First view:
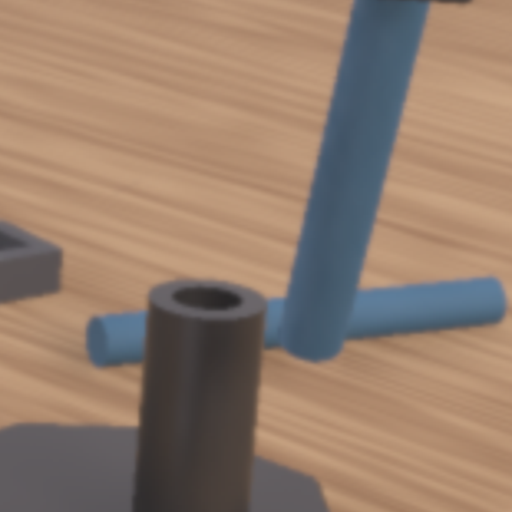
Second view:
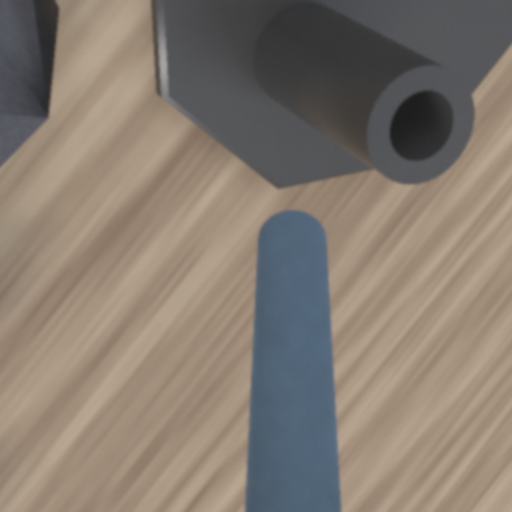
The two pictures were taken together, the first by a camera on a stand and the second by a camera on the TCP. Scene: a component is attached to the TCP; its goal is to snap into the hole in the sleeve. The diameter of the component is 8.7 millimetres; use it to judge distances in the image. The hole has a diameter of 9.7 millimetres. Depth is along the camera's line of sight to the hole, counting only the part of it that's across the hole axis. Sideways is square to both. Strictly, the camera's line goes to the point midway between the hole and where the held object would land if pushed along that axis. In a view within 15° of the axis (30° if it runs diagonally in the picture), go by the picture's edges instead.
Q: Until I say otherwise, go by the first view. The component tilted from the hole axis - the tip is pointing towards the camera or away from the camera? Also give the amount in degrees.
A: 26° away

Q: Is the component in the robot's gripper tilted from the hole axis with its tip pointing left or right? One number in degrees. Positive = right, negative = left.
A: -5

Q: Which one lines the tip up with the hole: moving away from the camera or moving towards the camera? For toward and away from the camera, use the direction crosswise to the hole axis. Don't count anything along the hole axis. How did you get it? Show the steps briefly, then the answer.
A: The first view: tip at (310, 337), hole at (207, 298)
The second view: tip at (292, 240), hole at (421, 125)
Let g be the gap along the axis, d the offset away from the first view's camera, and s the offset to the right in the first view
s ≈ 14.0 mm
In the first view it looks -4.0 mm out along the axis: 0.95 g + 0.33 d - 0.01 s = -4.0
In the second view it looks -6.4 mm out along the axis: 0.6 g + 0.71 d + 0.36 s = -6.4
Solving: g = 2.2 mm, d = -17.9 mm
Answer: away
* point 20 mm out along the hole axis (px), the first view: (218, 156)
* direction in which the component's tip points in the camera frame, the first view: [-0.14, 0.73, 0.67]
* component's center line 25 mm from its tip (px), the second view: (292, 346)
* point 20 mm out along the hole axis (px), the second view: (511, 179)
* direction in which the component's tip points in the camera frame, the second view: [0.00, -0.39, 0.92]
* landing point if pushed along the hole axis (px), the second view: (285, 234)
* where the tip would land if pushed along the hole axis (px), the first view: (309, 352)
